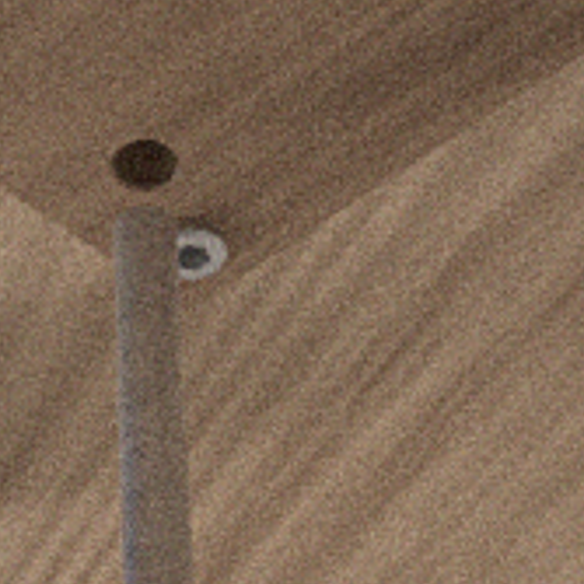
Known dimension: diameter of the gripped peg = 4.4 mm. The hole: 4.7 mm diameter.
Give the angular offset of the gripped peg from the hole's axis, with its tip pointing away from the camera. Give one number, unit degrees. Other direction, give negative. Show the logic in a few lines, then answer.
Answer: If it were straight, the gripped peg would be seen about 45° from end-on
It's seen about 52° from end-on
Its tail end leans 52 - 45 = 7° away from the camera, so its tip points toward the camera
Answer: -7
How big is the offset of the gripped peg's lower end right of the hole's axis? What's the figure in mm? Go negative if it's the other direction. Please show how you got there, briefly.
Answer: Tip at (145, 222), hole at (145, 166)
Gap along the axis ≈ 5.6 mm
Pushed straight in, it lands at (144, 166)
Its miss has a component of 1.5 px left
Scale that way ≈ 14.08 px/mm
Offset = 1.5 / 14.08 = 0.1 mm
Answer: -0.1
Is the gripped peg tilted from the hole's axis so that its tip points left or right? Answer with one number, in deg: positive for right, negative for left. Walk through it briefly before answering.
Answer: Tip at (145, 222)
20 mm back along its center line: (154, 474)
If it were straight, that would be at (149, 454)
The difference has a component of 4.1 px right
At about 16.18 px/mm, that's 4.1 / 16.18 = 0.3 mm
Its tail end leans asin(0.3 / 20) = 1° that way, so its tip points left
Answer: -1
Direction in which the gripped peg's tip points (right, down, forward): [-0.04, -0.87, 0.49]
